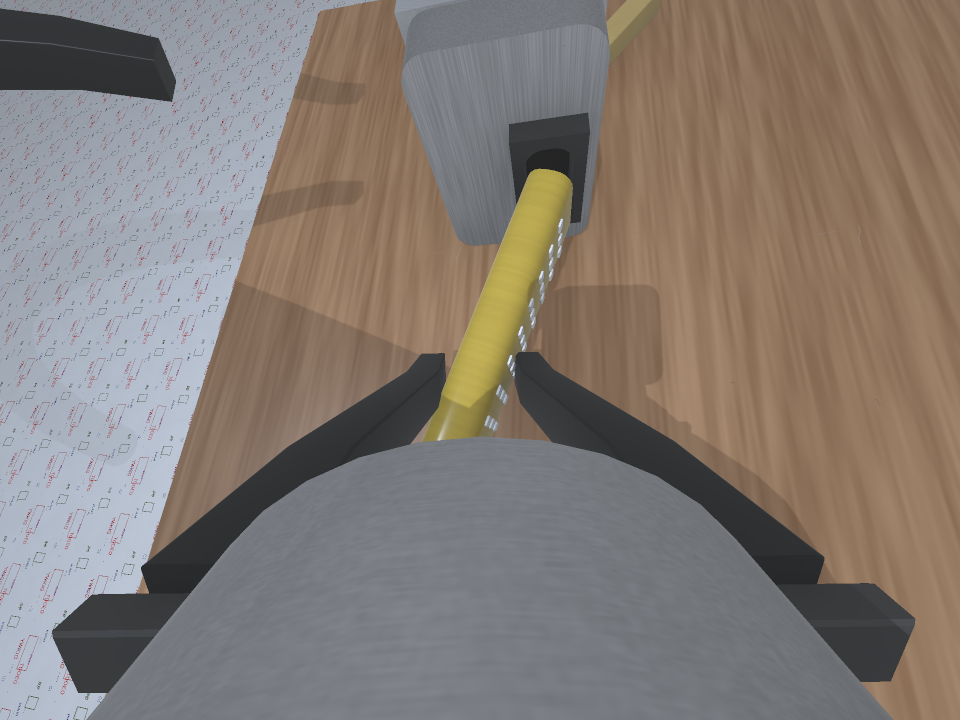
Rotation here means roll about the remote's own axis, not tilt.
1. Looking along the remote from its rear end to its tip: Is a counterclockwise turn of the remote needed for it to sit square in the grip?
no
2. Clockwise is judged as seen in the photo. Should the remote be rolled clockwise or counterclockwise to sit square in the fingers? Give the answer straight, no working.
clockwise
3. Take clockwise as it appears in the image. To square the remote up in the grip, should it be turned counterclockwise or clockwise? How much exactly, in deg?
clockwise, 11 degrees
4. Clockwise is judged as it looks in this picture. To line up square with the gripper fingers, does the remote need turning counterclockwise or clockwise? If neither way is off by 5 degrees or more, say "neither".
clockwise
